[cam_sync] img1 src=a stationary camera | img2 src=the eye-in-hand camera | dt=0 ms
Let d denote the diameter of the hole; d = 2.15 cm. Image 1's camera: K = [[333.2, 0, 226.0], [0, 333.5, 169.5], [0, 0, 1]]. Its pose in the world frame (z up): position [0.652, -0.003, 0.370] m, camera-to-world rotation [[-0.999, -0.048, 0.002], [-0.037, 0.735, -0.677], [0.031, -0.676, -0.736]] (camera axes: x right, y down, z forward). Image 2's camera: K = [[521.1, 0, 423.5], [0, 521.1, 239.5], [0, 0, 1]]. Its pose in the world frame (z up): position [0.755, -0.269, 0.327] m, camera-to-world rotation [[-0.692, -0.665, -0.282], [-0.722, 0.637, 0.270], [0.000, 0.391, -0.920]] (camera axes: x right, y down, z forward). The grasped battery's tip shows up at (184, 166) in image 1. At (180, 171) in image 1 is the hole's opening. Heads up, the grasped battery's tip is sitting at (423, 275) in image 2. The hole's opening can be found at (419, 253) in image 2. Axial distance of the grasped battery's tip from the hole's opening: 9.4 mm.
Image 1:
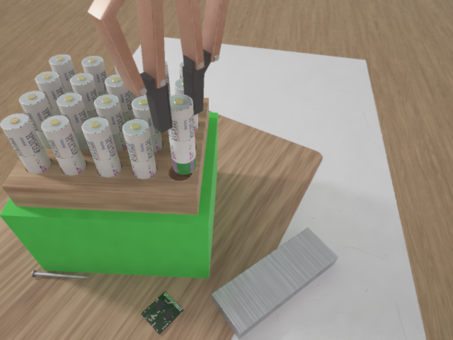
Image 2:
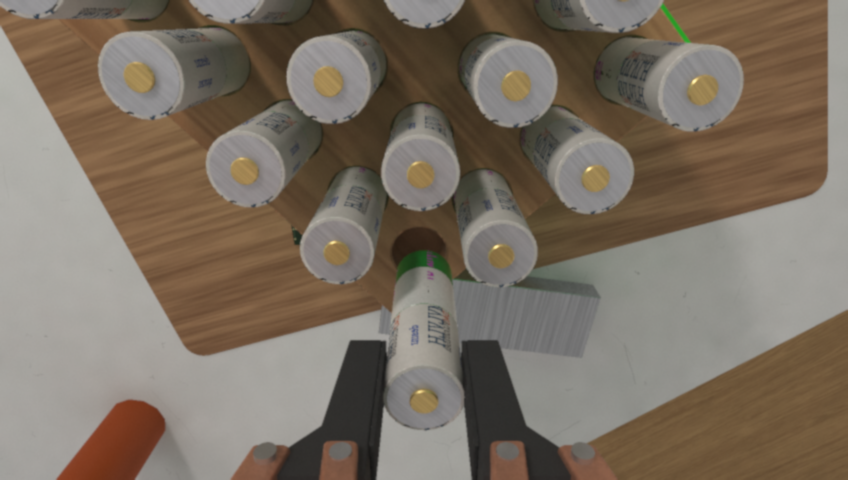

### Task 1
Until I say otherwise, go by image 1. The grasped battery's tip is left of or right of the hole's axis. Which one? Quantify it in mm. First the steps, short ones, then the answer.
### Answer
Tip at (184, 166), hole at (180, 171)
Gap along the axis ≈ 9.4 mm
Pushed straight in, it lands at (185, 173)
Its miss has a component of 4.7 px right
Scale that way ≈ 1.09 px/mm
Offset = 4.7 / 1.09 = 4.3 mm
=> right, 4.3 mm
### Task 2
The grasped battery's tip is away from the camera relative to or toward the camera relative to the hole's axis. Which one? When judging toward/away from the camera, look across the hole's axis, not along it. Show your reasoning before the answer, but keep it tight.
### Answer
Image 1: tip at (184, 166), hole at (180, 171)
Image 2: tip at (423, 275), hole at (419, 253)
Let g be the gap along the axis, d the offset away from image 1's camera, and s the offset to the right in image 1
s ≈ 4.3 mm
In image 1 it looks 4.3 mm out along the axis: 0.68 g + 0.74 d - 0.01 s = 4.3
In image 2 it looks 8.3 mm out along the axis: 0.41 g - 0.76 d + 0.5 s = 8.3
Solving: g = 9.6 mm, d = -2.9 mm
=> toward
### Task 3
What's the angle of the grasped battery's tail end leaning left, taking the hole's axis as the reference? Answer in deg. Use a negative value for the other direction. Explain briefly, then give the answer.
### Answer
Tip at (184, 166)
50 mm back along its center line: (180, 122)
If it were straight, that would be at (180, 122)
The difference has a component of 0.0 px right
At about 1.27 px/mm, that's 0.0 / 1.27 = 0.0 mm
Its tail end leans asin(0.0 / 50) = 0° that way
=> 0
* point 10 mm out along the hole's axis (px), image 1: (179, 164)
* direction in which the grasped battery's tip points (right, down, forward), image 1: [-0.03, 0.68, 0.74]
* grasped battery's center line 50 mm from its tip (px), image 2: (423, 353)
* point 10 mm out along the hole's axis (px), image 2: (418, 264)
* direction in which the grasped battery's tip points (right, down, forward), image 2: [0.00, -0.39, 0.92]
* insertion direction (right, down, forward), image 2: [0.00, -0.39, 0.92]
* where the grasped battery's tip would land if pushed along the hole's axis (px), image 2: (423, 264)
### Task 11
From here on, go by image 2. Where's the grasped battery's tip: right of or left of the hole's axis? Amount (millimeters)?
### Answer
right, 1.9 mm
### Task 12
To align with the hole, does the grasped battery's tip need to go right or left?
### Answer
left
